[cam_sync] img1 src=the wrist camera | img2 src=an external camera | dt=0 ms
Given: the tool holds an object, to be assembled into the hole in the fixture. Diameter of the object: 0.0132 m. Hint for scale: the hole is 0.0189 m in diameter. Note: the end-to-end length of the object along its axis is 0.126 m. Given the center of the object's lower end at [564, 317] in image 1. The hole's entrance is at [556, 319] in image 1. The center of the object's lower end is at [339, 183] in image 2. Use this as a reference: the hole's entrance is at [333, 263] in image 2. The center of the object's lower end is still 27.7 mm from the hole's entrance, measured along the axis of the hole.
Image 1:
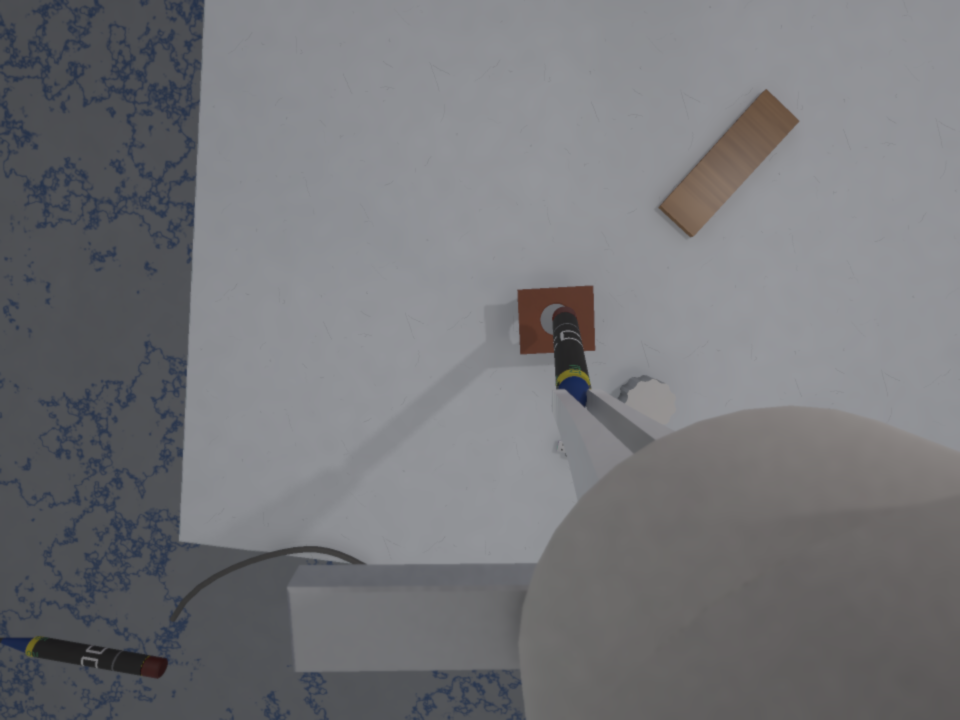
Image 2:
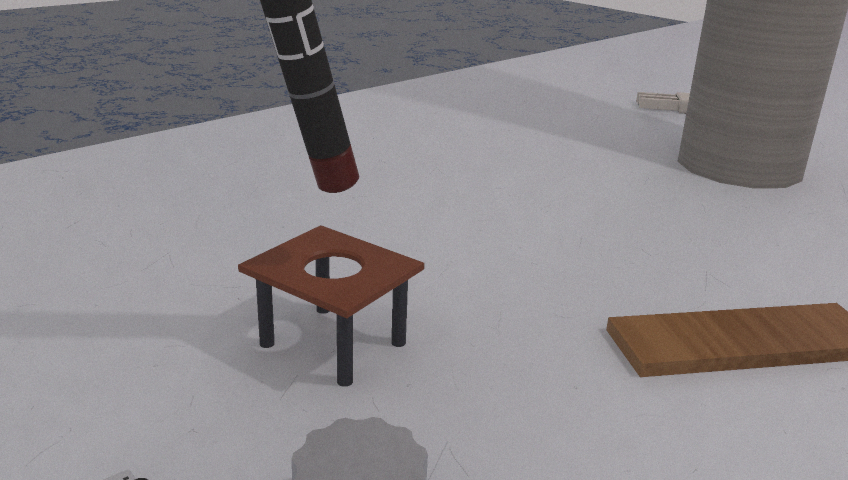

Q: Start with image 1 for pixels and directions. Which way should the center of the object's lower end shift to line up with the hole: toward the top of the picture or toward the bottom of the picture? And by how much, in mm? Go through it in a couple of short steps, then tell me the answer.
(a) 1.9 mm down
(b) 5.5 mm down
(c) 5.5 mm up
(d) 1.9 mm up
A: Leading end at [564, 317], hole at [556, 319]
Gap along the axis ≈ 27.7 mm
Pushed straight in, it lands at [558, 316]
Its miss has a component of 3.1 px toward the top of the picture
Scale that way ≈ 1.67 px/mm
Offset = 3.1 / 1.67 = 1.9 mm
Answer: a

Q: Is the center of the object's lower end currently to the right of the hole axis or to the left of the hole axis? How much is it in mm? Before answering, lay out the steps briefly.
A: Leading end at [564, 317], hole at [556, 319]
Gap along the axis ≈ 27.7 mm
Pushed straight in, it lands at [558, 316]
Its miss has a component of 2.1 px right
Scale that way ≈ 1.67 px/mm
Offset = 2.1 / 1.67 = 1.3 mm
Answer: right, 1.3 mm

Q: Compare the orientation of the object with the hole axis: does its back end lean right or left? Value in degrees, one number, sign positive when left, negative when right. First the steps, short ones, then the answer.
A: Leading end at [564, 317]
50 mm back along its center line: [568, 348]
If it were straight, that would be at [578, 319]
The difference has a component of 8.5 px left
At about 2.2 px/mm, that's 8.5 / 2.2 = 3.9 mm
Its back end leans asin(3.9 / 50) = 4° that way, so its leading end points right
Answer: 4

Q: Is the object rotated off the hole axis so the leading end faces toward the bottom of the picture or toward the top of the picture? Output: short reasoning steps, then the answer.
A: Leading end at [564, 317]
50 mm back along its center line: [568, 348]
If it were straight, that would be at [578, 319]
The difference has a component of 28.8 px toward the bottom of the picture
At about 2.2 px/mm, that's 28.8 / 2.2 = 13.1 mm
Its back end leans asin(13.1 / 50) = 15° that way, so its leading end points toward the top of the picture
Answer: up
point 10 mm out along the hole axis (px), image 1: [558, 320]
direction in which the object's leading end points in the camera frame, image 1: [0.11, -0.38, 0.92]
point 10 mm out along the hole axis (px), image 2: [332, 235]
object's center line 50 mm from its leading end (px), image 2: [294, 28]
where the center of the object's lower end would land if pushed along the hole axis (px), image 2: [339, 262]
